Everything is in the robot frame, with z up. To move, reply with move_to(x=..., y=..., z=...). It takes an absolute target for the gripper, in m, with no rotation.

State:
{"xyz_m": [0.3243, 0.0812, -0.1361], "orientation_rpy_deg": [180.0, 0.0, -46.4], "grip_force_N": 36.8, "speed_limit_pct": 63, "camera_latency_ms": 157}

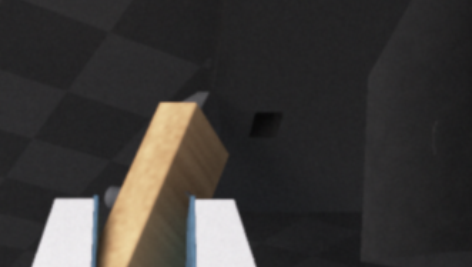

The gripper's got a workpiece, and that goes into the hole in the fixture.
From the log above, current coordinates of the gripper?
[0.3243, 0.0812, -0.1361]
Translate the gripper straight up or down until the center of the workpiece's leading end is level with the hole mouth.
move_to(x=0.3243, y=0.0812, z=-0.1374)
